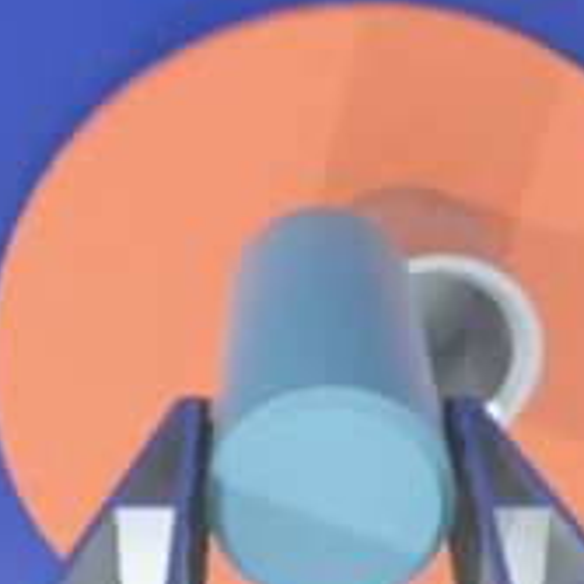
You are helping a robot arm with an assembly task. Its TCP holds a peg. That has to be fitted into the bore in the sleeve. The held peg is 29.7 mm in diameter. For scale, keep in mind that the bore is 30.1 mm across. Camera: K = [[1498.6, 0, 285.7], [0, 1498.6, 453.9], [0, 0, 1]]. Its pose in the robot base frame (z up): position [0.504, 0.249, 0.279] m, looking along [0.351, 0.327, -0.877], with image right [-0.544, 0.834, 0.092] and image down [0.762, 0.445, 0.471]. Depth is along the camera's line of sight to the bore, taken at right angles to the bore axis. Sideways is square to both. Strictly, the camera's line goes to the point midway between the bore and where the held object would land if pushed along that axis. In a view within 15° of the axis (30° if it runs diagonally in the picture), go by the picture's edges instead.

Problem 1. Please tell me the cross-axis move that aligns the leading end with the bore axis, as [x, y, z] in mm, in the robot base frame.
[4.2, 28.8, 0.0]
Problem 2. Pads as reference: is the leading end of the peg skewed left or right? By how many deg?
0°
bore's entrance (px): (433, 360)
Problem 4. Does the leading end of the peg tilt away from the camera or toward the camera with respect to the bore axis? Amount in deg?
4° away
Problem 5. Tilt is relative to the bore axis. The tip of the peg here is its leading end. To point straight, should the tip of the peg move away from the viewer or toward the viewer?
toward
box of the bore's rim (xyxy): [349, 281, 516, 434]
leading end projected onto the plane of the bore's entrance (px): (311, 262)
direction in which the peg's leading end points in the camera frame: [0.00, -0.44, 0.90]
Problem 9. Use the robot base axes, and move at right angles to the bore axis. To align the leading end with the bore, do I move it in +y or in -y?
+y
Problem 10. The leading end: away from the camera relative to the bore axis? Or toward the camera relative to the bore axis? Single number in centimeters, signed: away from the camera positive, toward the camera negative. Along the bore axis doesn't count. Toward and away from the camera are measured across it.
-2.56
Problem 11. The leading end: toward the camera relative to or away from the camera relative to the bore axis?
toward
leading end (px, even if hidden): (320, 291)
